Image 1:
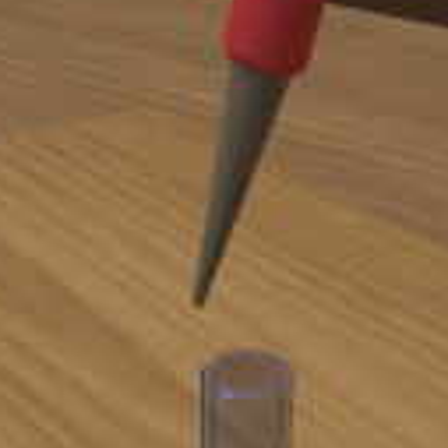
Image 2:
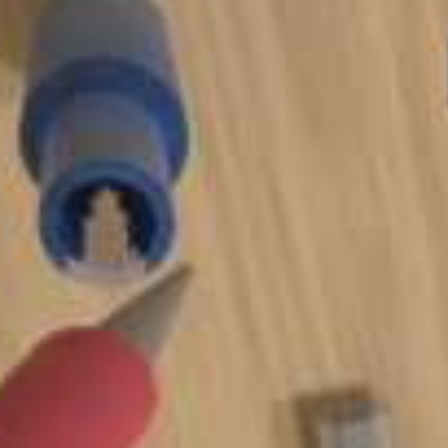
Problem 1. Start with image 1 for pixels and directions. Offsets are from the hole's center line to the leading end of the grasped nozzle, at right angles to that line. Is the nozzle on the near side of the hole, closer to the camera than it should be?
Yes
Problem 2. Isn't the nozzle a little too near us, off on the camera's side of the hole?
Yes
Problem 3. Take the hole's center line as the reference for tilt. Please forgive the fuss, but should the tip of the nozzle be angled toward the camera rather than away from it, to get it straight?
No
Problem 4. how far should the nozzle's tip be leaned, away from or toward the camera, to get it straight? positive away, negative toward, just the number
+6.2°
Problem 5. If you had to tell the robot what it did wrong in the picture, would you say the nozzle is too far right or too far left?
I'd say it's too far left.
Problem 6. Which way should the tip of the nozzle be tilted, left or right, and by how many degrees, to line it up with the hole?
Right, 13.8 degrees
